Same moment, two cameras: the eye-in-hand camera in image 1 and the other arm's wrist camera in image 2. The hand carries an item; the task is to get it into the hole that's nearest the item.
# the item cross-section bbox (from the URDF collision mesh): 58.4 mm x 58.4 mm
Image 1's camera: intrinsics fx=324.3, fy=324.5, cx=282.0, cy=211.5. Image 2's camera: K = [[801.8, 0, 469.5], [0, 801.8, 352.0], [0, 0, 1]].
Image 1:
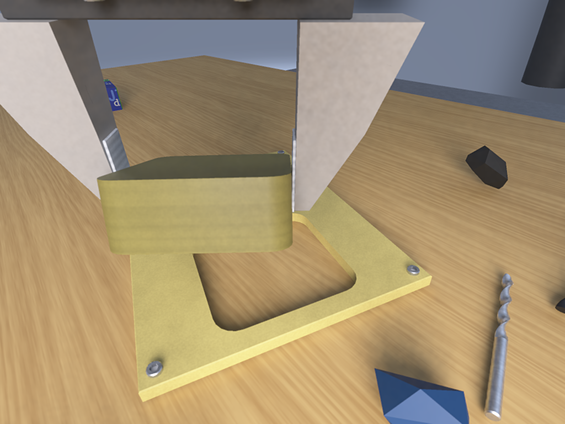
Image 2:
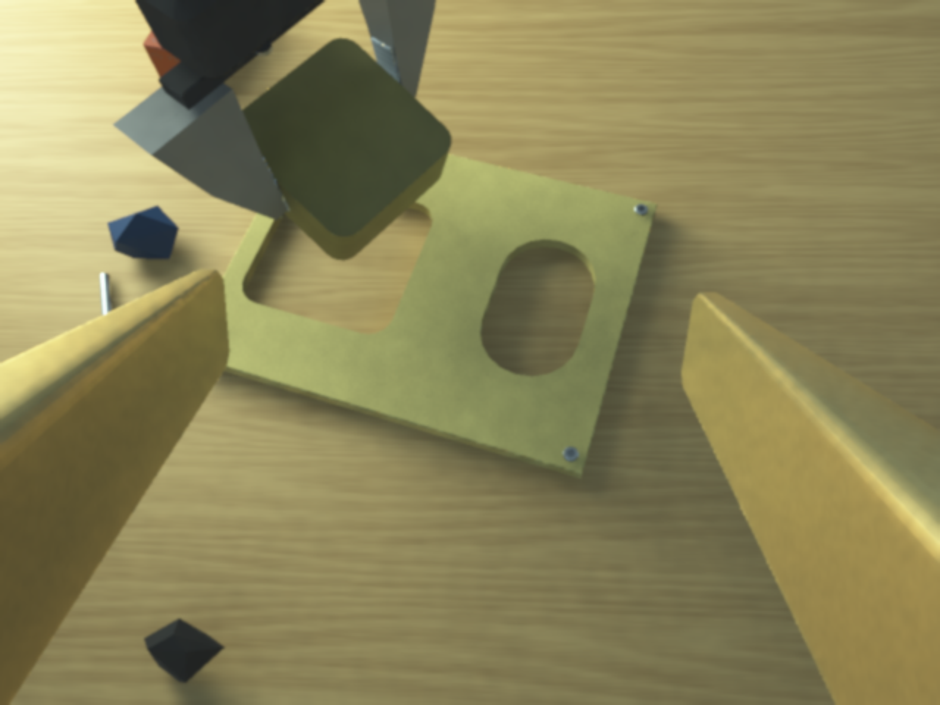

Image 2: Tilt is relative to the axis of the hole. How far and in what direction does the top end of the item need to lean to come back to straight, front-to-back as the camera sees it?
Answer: 15° away from the camera
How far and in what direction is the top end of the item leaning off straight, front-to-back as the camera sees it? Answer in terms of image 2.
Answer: 15° toward the camera
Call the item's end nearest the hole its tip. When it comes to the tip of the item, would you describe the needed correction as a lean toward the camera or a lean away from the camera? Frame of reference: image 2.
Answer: Toward
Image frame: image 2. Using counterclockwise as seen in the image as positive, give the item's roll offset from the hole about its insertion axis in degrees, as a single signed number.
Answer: -24
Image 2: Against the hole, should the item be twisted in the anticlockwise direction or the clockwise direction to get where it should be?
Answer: anticlockwise
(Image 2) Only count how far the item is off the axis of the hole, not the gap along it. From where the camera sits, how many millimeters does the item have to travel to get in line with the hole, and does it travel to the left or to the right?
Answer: 11 mm, to the left
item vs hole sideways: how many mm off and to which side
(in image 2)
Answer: 11 mm, right
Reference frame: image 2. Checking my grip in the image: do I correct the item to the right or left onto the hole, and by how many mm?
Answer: Left, 11 mm
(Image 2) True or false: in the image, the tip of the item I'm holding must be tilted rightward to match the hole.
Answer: True
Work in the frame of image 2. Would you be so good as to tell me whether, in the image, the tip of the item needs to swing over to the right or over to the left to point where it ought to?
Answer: It needs to swing 8° over to the right.
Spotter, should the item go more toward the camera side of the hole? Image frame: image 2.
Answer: Yes
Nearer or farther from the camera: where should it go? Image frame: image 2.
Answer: nearer
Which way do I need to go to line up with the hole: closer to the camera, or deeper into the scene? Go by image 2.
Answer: Closer to the camera.
